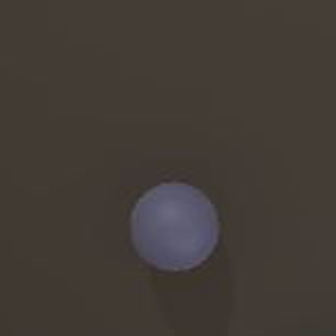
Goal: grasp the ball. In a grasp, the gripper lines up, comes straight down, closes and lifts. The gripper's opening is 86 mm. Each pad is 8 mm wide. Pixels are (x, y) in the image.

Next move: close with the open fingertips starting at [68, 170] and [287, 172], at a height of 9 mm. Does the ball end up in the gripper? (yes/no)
no
